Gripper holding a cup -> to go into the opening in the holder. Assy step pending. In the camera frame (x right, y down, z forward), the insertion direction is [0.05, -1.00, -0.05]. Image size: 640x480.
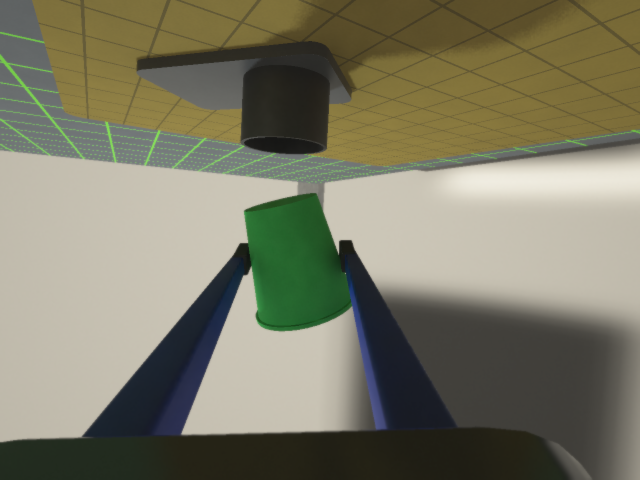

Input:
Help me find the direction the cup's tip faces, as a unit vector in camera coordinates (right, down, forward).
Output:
[-0.22, -0.95, -0.21]
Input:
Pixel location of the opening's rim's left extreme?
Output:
(244, 143)
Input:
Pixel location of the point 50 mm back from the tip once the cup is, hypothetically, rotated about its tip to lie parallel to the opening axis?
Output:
(275, 304)
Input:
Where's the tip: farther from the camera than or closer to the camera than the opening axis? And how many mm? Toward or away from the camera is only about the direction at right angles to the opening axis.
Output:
Can't tell exactly from this view: somewhere between 4.0 mm closer and 7.0 mm farther. I'd look again from closer, or from another side.
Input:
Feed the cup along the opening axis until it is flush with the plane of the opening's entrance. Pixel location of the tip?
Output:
(283, 146)
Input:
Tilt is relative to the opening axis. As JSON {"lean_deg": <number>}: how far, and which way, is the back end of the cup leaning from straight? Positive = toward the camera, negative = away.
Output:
{"lean_deg": -8}
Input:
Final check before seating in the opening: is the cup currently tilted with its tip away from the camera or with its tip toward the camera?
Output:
It is tilted with its tip 8° toward the camera.
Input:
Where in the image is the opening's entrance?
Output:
(284, 146)
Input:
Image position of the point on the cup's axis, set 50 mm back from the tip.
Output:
(303, 296)
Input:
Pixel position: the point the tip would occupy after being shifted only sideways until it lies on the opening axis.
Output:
(281, 202)
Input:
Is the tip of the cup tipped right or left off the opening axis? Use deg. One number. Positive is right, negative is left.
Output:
-17
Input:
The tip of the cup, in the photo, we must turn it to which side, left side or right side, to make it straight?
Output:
right
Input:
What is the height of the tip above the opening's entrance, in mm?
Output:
26.8 mm
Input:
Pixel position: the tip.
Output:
(280, 201)
